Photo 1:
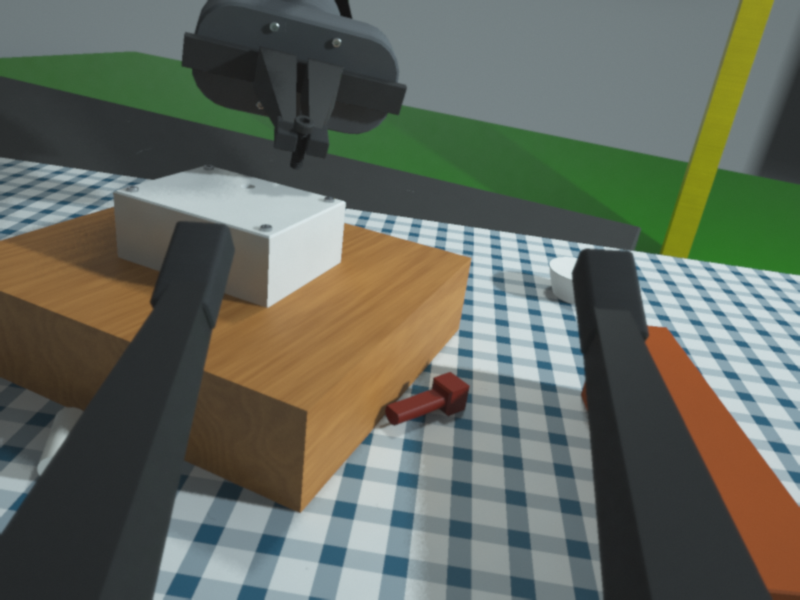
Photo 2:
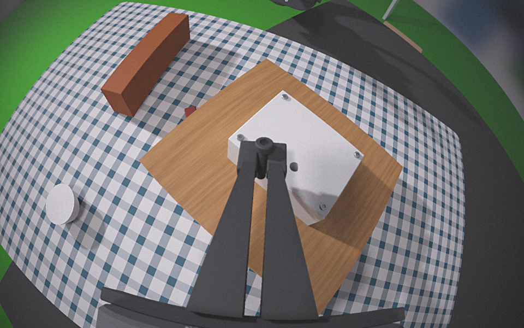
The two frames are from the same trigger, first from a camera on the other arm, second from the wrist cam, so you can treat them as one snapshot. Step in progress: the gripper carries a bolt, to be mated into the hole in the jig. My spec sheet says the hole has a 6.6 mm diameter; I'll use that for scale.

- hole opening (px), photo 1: (248, 186)
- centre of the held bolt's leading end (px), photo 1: (295, 166)
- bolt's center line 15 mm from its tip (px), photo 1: (300, 140)
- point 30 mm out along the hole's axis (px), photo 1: (249, 120)
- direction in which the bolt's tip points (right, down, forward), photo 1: [-0.27, 0.67, 0.69]
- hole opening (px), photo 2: (294, 166)
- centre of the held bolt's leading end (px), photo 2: (260, 175)
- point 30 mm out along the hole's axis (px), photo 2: (310, 145)
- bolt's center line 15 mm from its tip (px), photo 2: (262, 157)
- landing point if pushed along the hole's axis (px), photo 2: (258, 180)
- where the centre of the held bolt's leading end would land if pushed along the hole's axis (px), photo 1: (295, 182)
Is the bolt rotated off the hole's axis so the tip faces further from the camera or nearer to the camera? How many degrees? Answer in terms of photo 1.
20 degrees further
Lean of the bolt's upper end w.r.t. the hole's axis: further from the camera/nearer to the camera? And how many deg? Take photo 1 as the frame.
20 degrees nearer
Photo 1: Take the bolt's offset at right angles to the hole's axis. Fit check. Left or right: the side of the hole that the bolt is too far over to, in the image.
Right
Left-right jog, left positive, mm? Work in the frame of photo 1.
22 mm
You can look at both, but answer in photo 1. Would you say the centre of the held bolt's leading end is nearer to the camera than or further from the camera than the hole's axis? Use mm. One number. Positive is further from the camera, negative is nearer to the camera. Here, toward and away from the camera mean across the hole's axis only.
12
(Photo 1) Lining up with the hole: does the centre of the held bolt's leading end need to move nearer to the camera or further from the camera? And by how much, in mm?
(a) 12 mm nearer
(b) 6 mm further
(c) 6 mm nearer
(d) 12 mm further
a
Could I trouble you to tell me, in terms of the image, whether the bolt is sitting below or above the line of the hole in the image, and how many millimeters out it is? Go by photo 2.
Below, 10 mm
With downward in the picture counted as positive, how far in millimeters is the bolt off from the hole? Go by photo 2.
+10 mm
